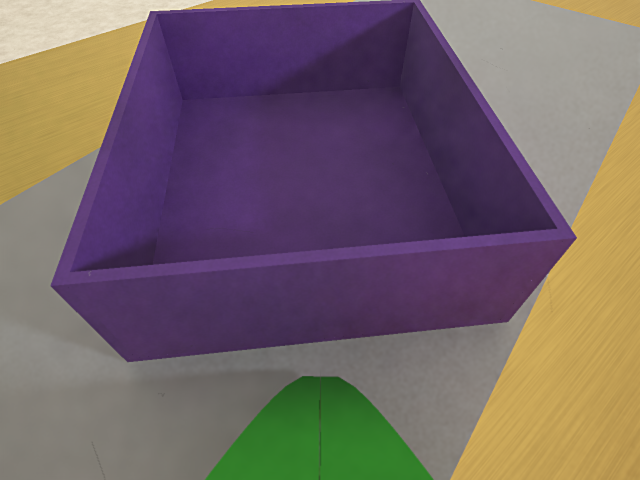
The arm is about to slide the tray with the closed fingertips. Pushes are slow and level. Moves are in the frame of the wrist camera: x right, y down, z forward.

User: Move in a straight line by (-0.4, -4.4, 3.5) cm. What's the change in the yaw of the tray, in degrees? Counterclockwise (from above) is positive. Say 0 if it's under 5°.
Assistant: 0
